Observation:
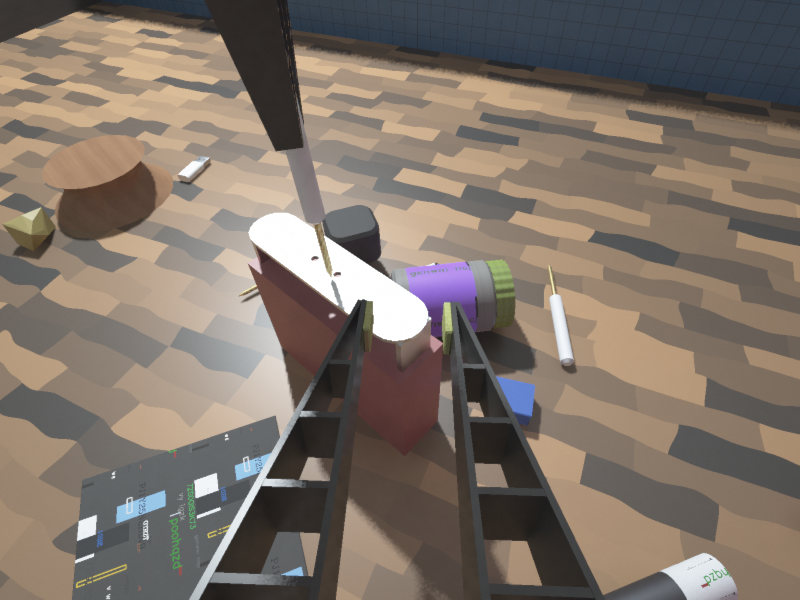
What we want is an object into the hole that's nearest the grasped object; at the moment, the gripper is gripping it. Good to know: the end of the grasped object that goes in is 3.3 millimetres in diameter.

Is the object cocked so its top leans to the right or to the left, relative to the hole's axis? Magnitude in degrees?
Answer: 2 deg left
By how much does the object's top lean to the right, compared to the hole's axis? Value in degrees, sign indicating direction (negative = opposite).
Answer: -2
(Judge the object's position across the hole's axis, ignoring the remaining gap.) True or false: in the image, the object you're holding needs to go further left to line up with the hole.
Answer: False
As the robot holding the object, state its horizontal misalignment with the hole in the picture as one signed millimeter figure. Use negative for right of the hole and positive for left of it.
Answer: +3.1 mm
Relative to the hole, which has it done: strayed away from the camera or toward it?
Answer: toward
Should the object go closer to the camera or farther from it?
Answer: Farther
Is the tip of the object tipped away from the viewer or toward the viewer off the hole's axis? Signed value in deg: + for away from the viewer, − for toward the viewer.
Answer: -2
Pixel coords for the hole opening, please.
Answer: x=337, y=274
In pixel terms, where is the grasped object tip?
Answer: x=331, y=277
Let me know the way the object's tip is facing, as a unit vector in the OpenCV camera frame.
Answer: [0.08, 0.67, 0.74]
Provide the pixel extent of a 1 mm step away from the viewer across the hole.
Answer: 1.5
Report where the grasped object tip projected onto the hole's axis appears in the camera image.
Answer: x=337, y=274
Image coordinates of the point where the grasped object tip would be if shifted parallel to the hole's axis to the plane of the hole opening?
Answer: x=331, y=277
